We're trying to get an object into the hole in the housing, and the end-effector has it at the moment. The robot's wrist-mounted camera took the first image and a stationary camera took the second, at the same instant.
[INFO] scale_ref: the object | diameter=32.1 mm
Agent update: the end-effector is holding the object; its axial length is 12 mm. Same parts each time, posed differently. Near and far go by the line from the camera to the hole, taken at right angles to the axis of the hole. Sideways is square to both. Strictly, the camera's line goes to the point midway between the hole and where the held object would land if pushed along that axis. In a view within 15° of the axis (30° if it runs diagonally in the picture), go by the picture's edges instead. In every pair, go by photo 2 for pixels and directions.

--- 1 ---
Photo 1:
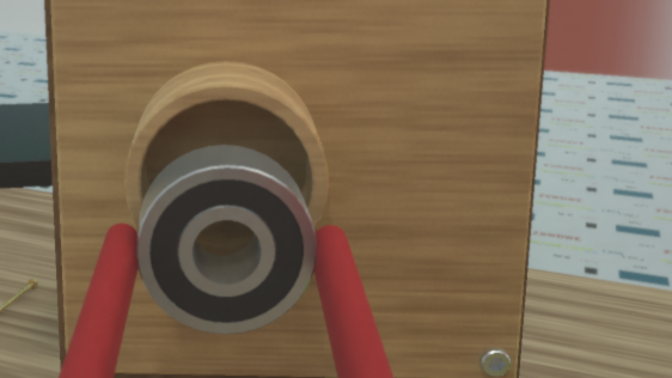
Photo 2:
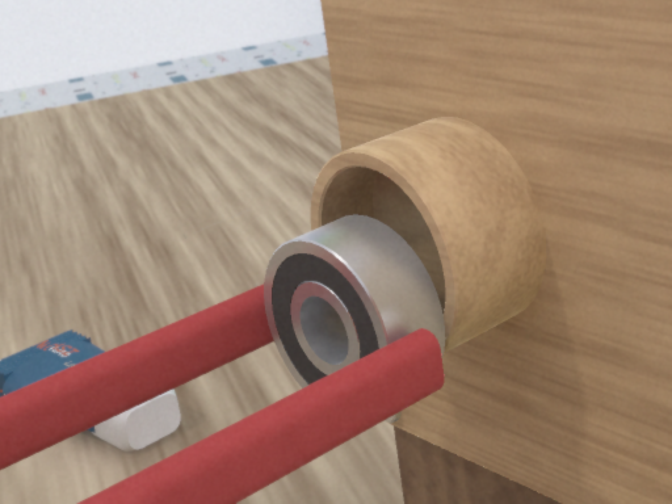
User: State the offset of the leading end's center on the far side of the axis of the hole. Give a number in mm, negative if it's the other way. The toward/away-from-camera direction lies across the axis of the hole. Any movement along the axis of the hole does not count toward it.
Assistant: 4
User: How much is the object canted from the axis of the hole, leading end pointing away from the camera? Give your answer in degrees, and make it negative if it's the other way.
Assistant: 3

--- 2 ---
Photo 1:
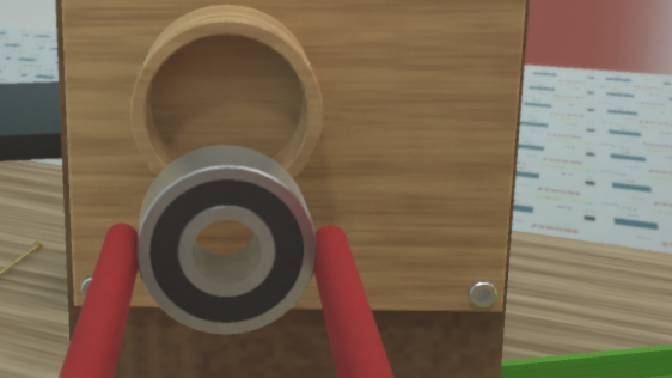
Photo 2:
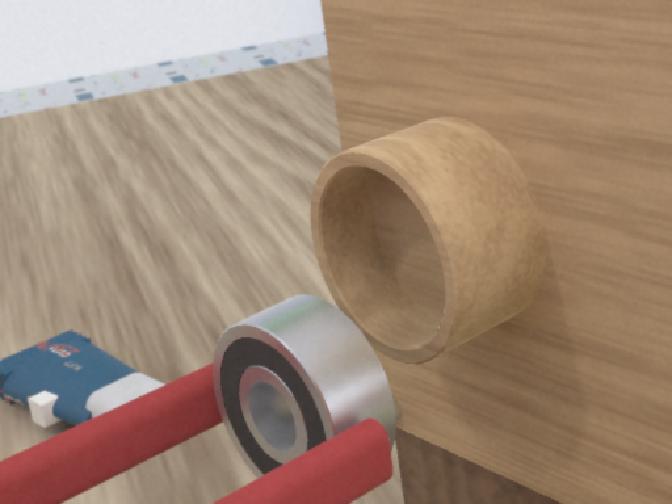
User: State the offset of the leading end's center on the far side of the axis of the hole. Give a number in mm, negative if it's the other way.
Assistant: 9
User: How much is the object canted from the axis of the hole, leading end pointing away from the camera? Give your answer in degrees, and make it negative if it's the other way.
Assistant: 3
